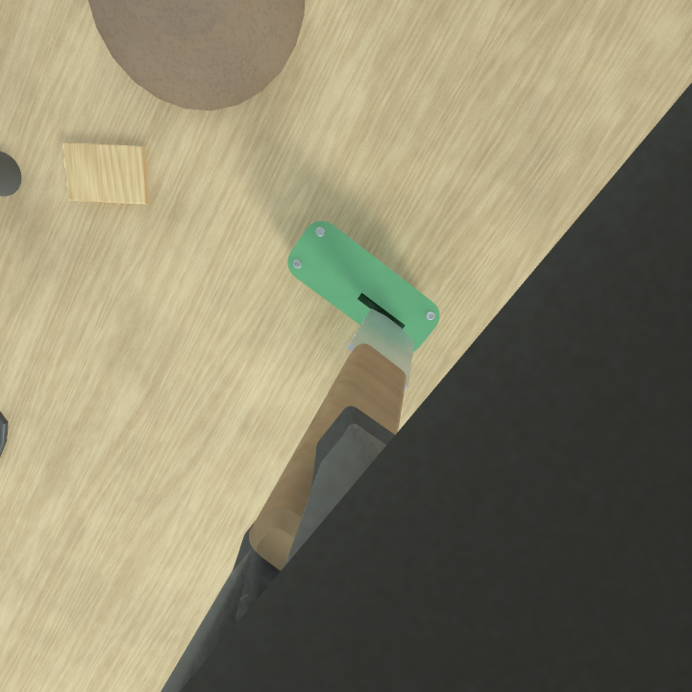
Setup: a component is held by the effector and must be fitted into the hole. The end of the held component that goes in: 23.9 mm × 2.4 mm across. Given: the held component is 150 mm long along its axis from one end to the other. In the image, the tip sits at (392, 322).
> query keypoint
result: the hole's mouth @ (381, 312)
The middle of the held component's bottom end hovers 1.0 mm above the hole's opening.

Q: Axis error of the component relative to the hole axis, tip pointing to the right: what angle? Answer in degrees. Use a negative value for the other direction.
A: 11

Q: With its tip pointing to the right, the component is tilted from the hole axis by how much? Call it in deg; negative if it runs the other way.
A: 11

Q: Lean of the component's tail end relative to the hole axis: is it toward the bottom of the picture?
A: Yes

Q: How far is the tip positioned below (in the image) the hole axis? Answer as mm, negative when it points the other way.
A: 5

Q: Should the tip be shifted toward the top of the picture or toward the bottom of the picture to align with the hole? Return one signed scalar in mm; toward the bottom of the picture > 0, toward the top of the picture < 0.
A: -5
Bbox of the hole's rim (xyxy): [357, 292, 405, 331]
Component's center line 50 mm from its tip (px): (381, 356)
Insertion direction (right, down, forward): [0.00, -0.26, 0.97]
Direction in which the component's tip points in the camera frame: [0.19, -0.31, 0.93]
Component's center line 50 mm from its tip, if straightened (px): (408, 349)
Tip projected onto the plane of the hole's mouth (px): (392, 322)
